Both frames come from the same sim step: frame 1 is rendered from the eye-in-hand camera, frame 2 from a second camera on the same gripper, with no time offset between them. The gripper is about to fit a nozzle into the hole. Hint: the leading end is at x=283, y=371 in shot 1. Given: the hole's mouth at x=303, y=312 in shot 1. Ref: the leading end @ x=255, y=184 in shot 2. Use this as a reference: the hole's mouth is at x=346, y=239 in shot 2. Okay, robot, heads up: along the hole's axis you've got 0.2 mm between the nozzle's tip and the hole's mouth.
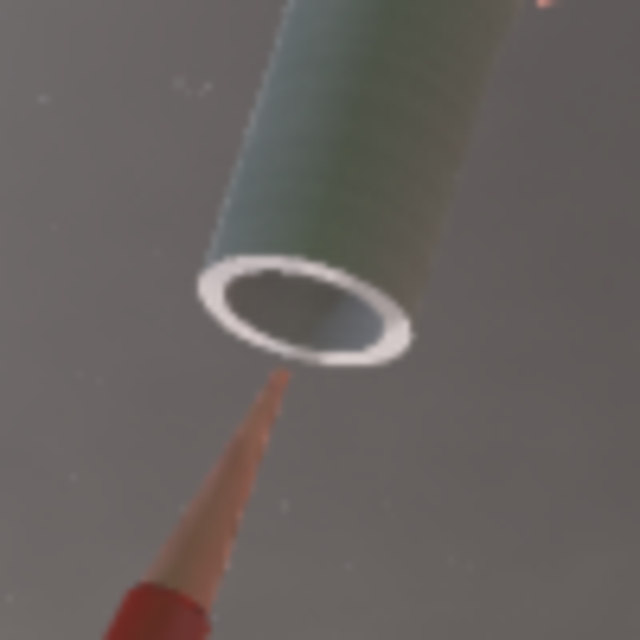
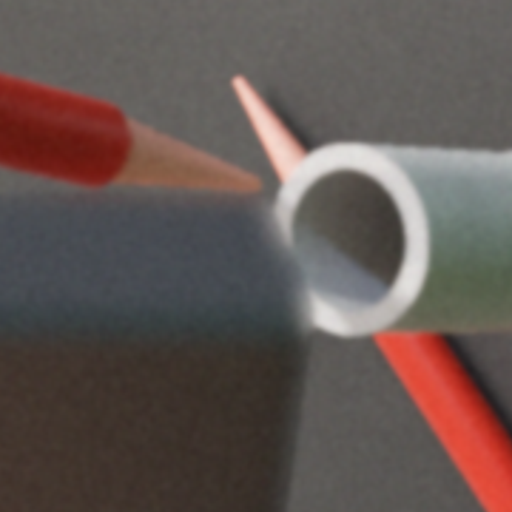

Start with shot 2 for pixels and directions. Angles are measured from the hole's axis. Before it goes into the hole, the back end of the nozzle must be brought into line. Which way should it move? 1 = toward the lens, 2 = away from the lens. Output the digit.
2
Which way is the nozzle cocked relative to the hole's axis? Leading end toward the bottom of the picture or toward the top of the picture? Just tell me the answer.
Down
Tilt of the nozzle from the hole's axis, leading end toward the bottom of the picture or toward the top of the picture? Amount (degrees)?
7° down
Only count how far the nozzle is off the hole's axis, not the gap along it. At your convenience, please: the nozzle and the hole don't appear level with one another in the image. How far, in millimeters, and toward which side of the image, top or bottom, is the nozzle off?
Toward the top, 5.2 mm
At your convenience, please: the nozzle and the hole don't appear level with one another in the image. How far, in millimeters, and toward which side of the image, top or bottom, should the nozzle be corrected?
Toward the bottom, 5.2 mm
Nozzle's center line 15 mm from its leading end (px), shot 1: x=213, y=517
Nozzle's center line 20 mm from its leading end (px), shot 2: x=127, y=152
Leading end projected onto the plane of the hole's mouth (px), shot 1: x=283, y=368
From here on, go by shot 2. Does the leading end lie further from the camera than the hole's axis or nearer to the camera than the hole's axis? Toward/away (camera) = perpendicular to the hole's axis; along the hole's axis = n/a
Further
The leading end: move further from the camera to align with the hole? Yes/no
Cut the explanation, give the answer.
No
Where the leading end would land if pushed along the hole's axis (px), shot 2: x=257, y=184
